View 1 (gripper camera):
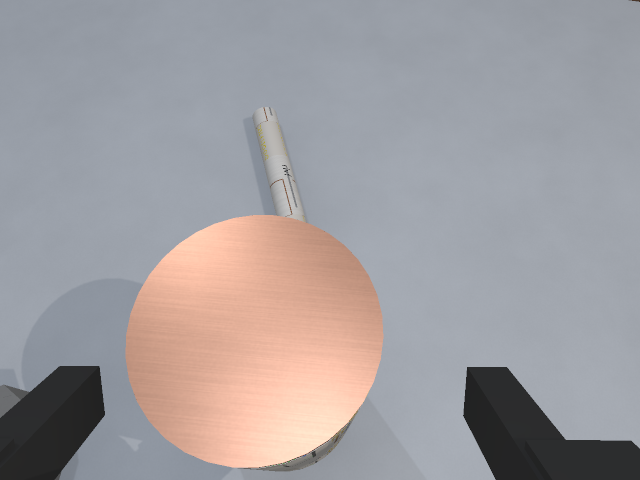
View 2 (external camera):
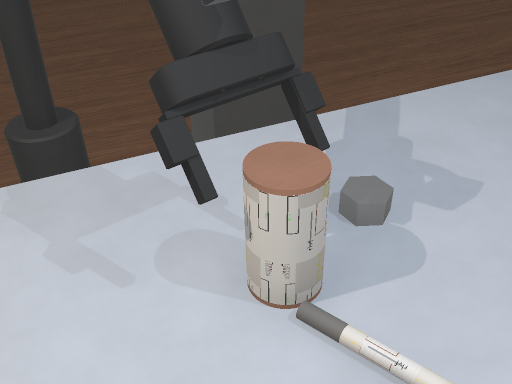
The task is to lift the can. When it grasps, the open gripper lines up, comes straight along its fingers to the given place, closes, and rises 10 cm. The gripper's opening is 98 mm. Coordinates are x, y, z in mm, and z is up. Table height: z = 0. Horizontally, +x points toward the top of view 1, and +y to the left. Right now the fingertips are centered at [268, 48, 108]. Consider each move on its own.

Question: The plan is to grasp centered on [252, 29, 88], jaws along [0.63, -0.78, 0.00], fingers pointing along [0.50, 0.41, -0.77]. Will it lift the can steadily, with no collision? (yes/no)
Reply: no

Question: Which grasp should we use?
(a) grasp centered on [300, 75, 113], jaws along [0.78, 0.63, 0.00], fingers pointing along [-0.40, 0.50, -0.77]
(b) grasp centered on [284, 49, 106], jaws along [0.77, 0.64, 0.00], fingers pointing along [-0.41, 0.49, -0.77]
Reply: (b)

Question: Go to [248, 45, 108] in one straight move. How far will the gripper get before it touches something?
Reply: All the way

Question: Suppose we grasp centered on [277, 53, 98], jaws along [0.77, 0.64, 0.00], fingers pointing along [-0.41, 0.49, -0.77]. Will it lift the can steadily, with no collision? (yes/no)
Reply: yes

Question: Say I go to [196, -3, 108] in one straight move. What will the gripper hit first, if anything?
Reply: Nothing

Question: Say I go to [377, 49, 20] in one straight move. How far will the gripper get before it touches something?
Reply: About 45 mm

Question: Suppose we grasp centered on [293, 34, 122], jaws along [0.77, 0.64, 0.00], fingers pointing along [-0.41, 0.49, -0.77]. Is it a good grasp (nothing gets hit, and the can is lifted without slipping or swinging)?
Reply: No.

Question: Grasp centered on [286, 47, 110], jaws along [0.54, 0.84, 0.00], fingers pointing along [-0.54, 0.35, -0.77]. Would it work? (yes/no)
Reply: yes

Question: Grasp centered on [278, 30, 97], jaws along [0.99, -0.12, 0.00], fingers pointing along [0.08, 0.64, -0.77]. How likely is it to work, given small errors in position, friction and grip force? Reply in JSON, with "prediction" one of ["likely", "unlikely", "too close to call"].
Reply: {"prediction": "too close to call"}

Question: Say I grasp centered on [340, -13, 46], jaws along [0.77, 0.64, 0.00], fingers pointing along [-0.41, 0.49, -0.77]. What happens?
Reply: The fingers miss it, and close on air.

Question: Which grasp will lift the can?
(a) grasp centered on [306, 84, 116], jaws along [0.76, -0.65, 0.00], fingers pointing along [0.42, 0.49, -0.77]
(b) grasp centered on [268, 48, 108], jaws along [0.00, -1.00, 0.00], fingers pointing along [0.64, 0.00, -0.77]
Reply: (b)

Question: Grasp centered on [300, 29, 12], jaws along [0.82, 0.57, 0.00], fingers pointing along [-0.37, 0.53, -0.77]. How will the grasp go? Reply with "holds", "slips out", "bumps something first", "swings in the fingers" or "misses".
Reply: bumps something first

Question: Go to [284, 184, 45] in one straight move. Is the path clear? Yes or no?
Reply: No

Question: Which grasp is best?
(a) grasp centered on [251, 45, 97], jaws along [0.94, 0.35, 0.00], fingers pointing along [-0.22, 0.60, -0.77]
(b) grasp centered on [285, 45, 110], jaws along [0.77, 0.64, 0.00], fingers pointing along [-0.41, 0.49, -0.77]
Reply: (b)

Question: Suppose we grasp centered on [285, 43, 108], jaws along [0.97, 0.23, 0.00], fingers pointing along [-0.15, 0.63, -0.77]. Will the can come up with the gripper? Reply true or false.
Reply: true
